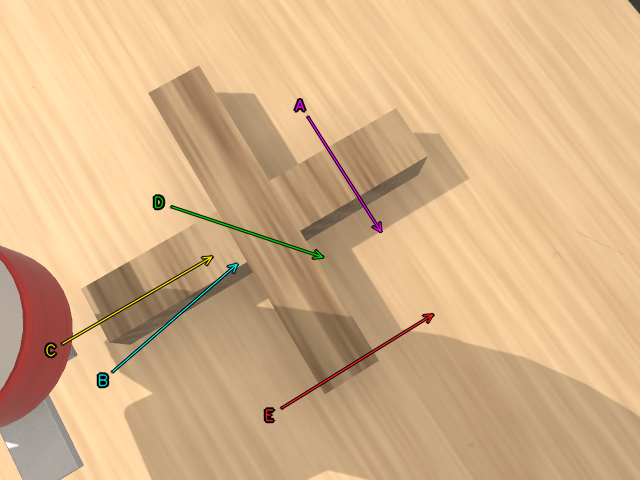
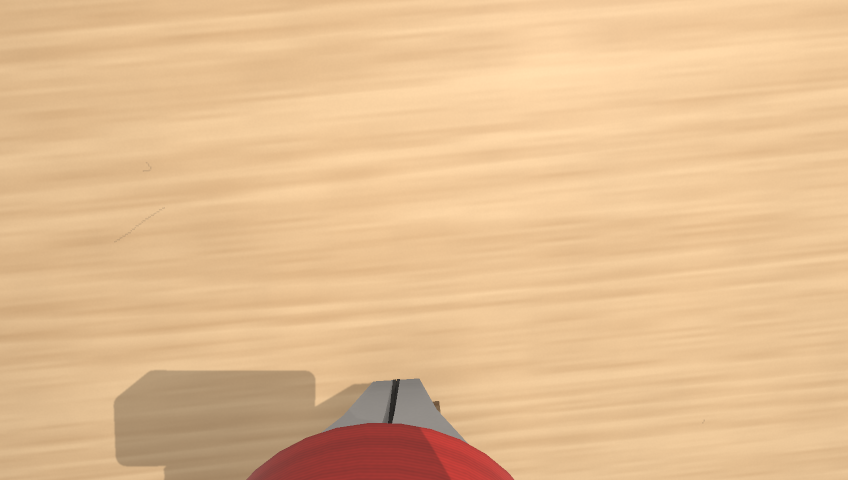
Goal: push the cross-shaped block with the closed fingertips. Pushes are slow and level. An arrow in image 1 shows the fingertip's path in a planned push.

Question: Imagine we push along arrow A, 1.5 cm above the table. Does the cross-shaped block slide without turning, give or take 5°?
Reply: No
